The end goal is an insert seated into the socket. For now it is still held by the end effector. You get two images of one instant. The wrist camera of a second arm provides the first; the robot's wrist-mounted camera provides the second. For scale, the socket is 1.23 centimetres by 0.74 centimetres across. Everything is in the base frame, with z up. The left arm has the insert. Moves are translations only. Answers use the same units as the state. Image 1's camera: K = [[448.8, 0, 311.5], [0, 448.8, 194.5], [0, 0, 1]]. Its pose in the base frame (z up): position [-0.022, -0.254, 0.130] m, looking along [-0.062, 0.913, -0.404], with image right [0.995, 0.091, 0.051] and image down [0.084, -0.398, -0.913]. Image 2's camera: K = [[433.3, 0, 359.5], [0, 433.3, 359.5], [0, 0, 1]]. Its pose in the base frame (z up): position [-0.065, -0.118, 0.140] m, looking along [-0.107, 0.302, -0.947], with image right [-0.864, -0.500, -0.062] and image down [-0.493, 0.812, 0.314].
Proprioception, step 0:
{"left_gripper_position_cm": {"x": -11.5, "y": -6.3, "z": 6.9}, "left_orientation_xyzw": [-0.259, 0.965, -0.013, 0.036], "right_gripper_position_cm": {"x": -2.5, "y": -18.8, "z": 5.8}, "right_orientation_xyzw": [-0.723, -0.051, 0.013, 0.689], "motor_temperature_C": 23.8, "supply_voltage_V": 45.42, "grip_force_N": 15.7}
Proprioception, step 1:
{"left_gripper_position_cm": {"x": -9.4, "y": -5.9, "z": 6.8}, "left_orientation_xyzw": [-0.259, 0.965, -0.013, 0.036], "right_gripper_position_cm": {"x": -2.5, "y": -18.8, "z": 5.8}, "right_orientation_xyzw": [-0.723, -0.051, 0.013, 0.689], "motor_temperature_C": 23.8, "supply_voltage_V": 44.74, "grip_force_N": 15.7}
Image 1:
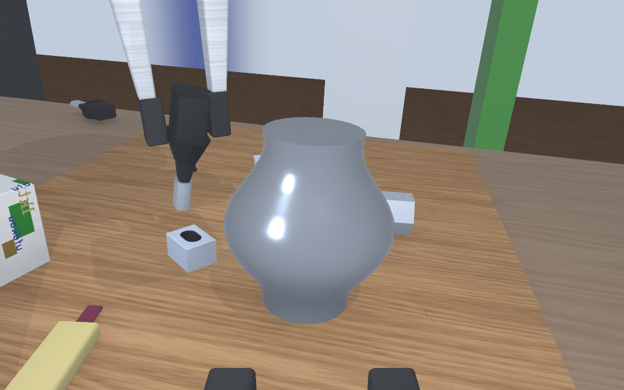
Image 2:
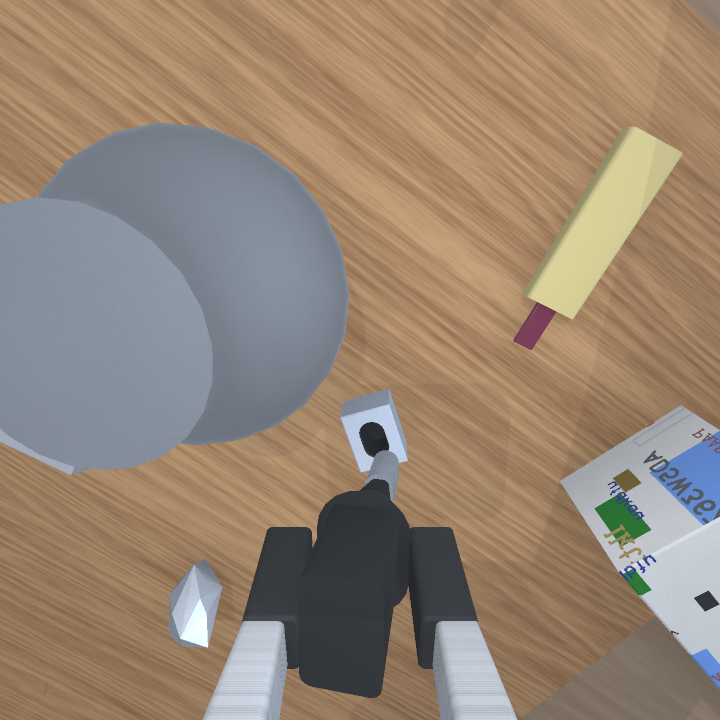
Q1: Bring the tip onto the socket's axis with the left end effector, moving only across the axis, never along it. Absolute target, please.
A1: {"x": -9.1, "y": -5.6, "z": 6.8}
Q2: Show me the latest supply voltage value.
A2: 44.74 V
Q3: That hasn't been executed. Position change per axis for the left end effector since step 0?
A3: {"x": 2.1, "y": 0.4, "z": -0.1}
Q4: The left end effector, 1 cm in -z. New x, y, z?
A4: {"x": -9.4, "y": -5.9, "z": 5.8}
